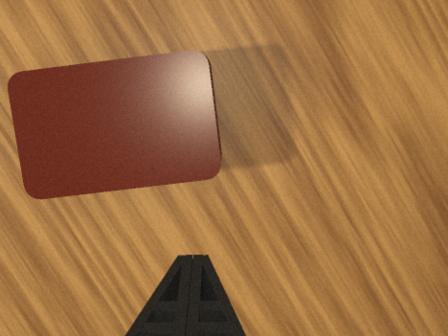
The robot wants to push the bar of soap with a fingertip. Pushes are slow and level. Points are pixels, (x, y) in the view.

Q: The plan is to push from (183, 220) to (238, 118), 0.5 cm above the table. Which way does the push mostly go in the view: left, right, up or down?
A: up

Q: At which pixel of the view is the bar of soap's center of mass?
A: (121, 123)

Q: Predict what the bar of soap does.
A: It slides, and turns counterclockwise by about 25° (seen from above).
